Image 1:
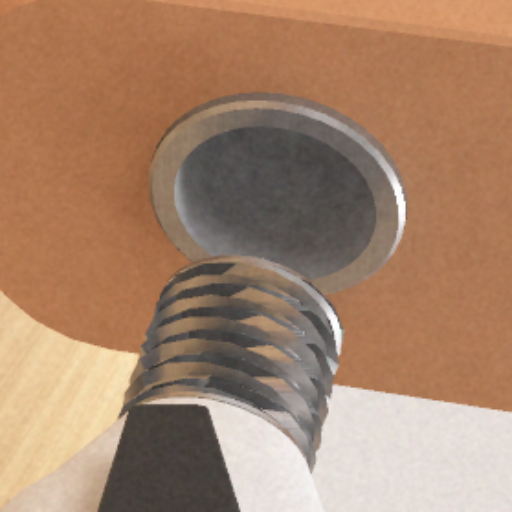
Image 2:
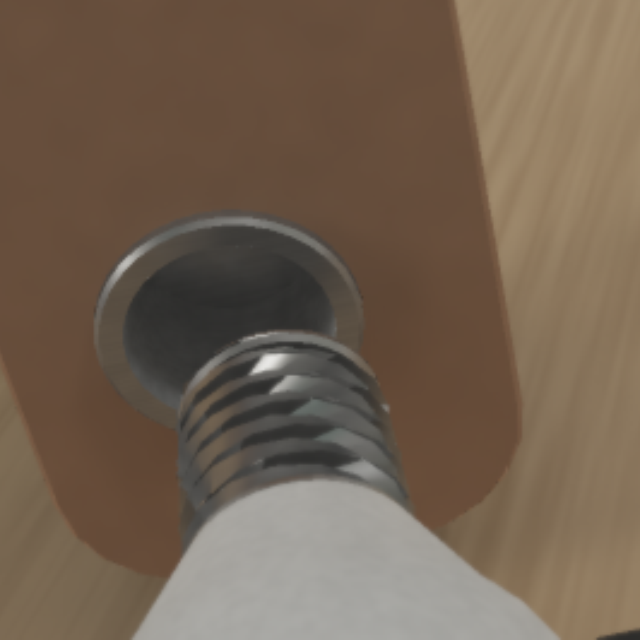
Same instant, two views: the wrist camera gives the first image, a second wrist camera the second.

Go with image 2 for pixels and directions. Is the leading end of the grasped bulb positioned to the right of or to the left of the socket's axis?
Right
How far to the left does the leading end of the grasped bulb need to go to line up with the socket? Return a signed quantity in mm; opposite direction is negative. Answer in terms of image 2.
3.1
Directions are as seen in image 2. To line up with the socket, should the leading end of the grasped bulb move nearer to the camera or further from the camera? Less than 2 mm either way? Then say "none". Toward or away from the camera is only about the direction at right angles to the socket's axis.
none
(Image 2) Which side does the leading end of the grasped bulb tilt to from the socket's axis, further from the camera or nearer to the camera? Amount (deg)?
1 degree nearer
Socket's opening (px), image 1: (274, 206)
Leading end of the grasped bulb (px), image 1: (251, 317)
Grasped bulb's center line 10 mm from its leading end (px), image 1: (221, 422)
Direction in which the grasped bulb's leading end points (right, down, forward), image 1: [0.23, -0.66, 0.72]
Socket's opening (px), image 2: (230, 335)
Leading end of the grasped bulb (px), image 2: (280, 408)
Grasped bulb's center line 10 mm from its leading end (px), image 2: (296, 522)
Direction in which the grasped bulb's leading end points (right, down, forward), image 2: [-0.12, -0.44, 0.89]
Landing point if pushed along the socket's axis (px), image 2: (273, 327)
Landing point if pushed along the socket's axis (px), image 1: (272, 237)
